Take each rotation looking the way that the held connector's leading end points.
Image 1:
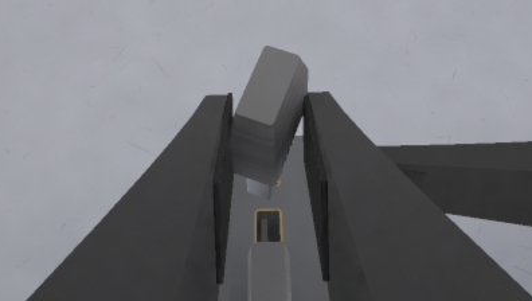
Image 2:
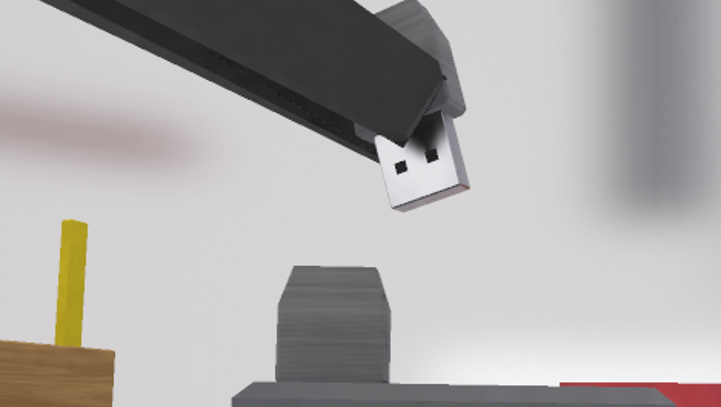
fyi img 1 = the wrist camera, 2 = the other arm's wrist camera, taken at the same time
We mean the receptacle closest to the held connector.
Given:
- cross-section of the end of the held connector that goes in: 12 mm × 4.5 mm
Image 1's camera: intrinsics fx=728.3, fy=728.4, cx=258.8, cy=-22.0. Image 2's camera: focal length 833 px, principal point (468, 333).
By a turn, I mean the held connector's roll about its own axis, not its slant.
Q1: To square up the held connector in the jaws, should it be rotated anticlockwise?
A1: yes
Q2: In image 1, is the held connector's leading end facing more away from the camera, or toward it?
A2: away
